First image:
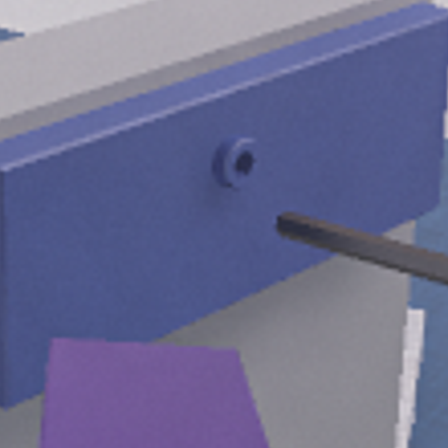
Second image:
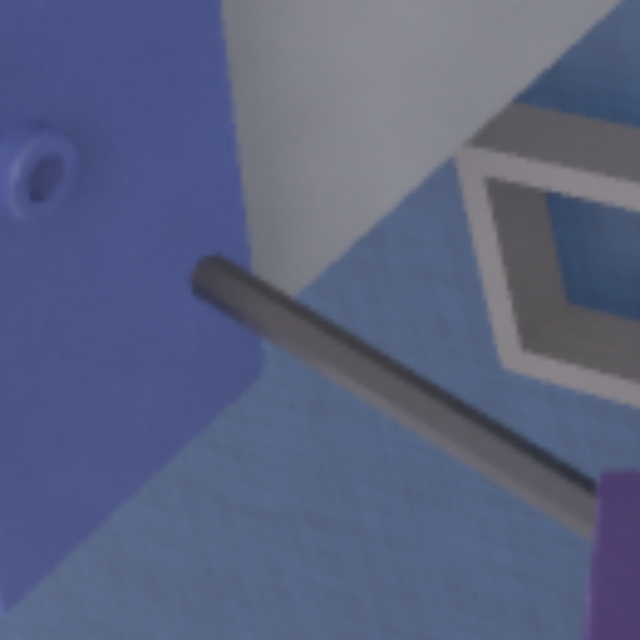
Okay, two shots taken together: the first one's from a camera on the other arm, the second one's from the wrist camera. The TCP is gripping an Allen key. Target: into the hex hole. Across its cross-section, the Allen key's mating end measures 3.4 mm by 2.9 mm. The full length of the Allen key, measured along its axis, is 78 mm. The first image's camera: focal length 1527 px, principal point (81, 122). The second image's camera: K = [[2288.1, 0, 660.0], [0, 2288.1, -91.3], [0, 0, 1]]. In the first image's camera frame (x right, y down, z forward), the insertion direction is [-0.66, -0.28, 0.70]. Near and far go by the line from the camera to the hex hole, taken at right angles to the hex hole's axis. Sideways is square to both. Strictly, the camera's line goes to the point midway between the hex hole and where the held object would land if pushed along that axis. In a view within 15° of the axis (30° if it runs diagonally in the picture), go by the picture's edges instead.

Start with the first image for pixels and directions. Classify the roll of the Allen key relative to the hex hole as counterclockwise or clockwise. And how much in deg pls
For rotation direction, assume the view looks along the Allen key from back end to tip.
Hard to tell from this view: probably between 7° clockwise and 30° counterclockwise. I'd look again from closer, or from another side.
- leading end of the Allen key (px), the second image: (204, 272)
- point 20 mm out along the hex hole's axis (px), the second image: (263, 273)
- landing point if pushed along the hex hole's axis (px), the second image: (80, 217)
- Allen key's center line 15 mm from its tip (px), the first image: (378, 250)

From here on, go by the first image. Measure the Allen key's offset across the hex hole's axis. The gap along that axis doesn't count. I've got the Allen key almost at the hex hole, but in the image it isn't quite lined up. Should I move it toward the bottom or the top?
top

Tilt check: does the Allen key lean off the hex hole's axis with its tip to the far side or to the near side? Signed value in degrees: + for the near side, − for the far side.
-4
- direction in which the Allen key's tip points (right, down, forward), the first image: [-0.65, -0.16, 0.74]
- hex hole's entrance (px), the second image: (46, 177)

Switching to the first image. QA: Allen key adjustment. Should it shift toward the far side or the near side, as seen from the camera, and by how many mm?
Far side, 3.3 mm

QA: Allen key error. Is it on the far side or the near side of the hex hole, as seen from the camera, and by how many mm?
Near side, 3.3 mm
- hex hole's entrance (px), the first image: (243, 164)

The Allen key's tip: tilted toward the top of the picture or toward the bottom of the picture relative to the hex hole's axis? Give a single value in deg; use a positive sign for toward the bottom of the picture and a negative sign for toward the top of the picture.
+6
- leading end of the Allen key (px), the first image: (282, 223)
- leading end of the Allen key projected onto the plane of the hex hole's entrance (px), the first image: (214, 193)
